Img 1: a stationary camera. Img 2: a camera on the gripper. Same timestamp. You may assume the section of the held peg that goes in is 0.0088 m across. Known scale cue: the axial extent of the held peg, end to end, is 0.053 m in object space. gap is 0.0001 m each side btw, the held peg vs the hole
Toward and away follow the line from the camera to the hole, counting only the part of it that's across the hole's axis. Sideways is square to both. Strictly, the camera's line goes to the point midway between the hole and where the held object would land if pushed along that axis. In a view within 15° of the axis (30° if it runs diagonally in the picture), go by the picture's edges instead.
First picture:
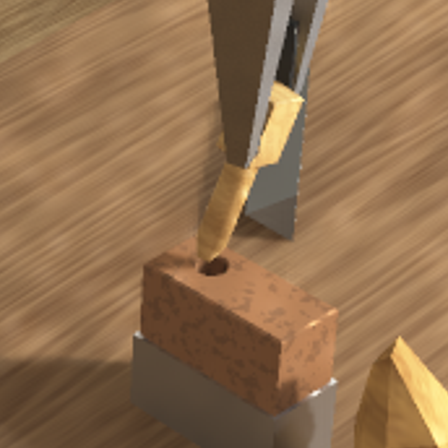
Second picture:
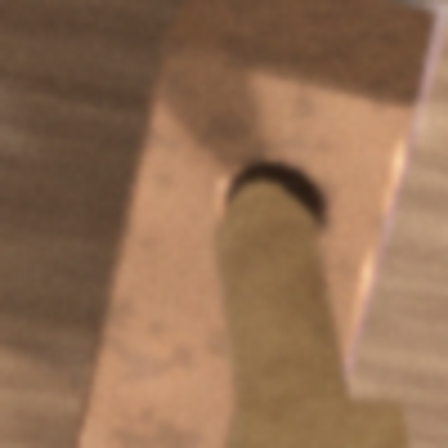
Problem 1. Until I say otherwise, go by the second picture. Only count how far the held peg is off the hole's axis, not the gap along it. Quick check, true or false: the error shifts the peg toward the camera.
True
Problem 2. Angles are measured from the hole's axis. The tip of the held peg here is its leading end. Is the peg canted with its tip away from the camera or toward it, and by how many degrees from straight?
Tip toward the camera, 7°
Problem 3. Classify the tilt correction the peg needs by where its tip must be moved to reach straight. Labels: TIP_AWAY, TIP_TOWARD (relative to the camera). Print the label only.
TIP_AWAY
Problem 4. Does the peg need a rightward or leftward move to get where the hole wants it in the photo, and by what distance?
Rightward, 1.2 mm
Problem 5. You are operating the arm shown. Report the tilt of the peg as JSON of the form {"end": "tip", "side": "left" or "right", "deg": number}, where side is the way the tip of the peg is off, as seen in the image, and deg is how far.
{"end": "tip", "side": "left", "deg": 16}
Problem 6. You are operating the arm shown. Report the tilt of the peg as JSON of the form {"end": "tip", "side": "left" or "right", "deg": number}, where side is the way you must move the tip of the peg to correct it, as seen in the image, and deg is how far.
{"end": "tip", "side": "right", "deg": 16}
